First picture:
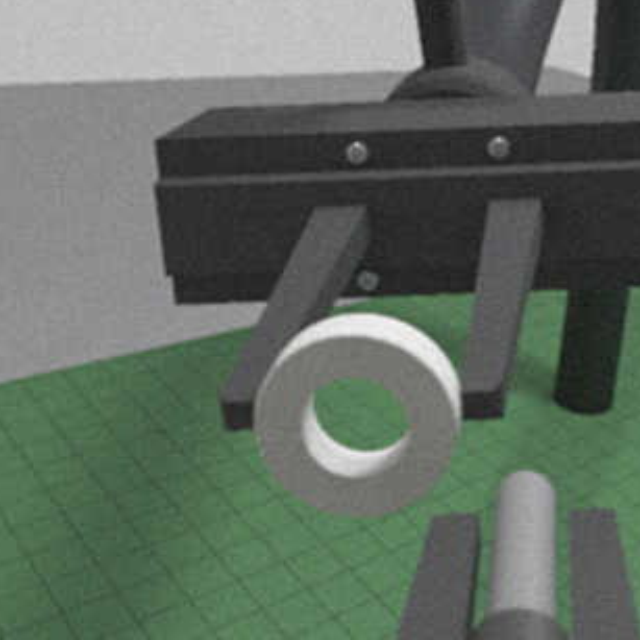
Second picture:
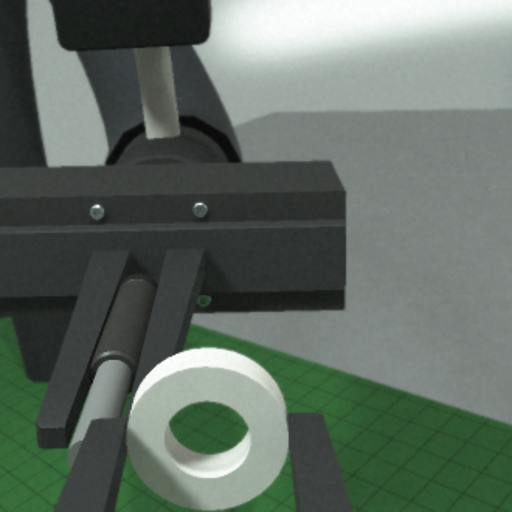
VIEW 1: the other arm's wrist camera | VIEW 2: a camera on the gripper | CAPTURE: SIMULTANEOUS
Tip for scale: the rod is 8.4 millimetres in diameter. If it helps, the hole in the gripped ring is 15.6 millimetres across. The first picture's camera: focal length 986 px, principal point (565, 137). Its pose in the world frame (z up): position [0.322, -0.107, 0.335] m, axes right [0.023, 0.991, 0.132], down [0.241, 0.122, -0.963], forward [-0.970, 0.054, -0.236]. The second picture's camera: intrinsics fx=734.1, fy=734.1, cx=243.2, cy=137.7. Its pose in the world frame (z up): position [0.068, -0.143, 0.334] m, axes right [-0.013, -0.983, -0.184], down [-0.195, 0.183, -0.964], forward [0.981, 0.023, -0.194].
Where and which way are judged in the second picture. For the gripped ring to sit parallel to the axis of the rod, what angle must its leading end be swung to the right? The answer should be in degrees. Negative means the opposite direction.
-1
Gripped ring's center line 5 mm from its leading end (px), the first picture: (362, 411)
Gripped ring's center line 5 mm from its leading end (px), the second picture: (207, 434)
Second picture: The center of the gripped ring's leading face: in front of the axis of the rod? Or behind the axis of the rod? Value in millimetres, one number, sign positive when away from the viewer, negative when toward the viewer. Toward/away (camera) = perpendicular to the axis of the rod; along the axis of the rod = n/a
-15
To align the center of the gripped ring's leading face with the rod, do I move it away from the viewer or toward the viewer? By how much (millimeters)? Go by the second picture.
Away, 15 mm
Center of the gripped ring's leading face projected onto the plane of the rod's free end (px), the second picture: (209, 408)
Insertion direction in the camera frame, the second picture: [-0.01, -0.22, 0.98]
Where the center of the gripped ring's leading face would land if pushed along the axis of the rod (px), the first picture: (351, 438)
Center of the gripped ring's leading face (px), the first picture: (355, 428)
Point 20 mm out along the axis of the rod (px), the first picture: (528, 427)
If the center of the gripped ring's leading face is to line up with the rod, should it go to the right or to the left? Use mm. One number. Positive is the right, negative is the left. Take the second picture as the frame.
-21
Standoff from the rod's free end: 3 mm
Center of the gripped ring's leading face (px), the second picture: (209, 418)
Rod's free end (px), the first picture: (525, 497)
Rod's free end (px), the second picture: (88, 458)
